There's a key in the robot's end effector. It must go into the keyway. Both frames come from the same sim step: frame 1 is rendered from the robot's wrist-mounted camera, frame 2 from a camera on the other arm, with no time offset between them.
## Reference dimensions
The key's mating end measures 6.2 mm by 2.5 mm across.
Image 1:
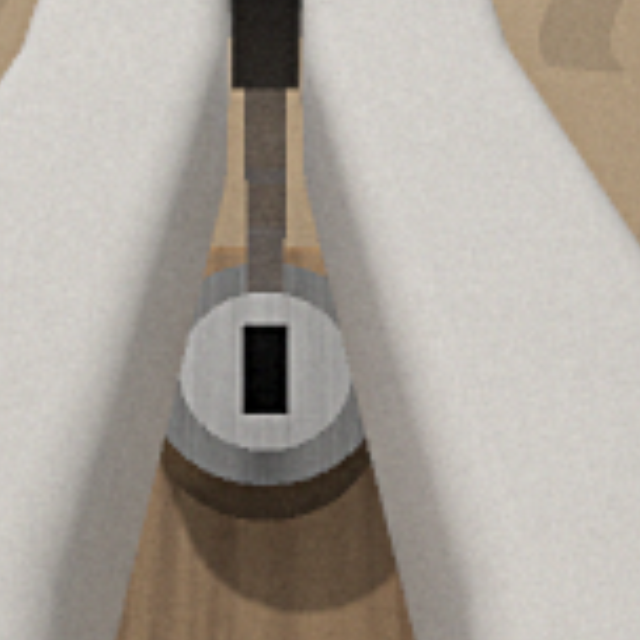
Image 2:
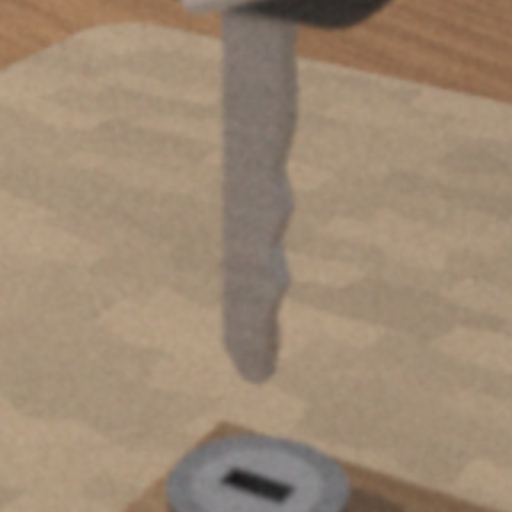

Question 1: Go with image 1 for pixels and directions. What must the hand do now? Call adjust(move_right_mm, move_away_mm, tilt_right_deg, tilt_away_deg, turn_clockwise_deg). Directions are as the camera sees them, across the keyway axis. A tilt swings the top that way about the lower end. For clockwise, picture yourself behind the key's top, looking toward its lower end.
adjust(0.0, 0.1, 0, 0, 0)
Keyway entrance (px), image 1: (265, 369)
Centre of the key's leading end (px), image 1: (265, 279)
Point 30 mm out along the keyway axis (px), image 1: (265, 121)
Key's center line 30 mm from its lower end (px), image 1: (265, 2)
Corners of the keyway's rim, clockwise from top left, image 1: (243, 325), (287, 325), (288, 414), (242, 414)
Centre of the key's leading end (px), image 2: (259, 376)
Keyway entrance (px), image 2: (257, 485)
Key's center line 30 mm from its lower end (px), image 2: (263, 52)
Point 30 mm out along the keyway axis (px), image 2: (261, 190)
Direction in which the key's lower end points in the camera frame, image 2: [-0.01, 0.83, 0.56]
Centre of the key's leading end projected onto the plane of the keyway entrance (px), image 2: (258, 485)
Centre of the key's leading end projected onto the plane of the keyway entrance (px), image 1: (265, 370)
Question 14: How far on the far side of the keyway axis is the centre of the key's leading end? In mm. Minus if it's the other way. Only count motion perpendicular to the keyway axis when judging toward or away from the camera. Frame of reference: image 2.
0.0
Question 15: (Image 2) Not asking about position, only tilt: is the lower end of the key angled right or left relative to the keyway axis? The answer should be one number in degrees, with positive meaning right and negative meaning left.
0
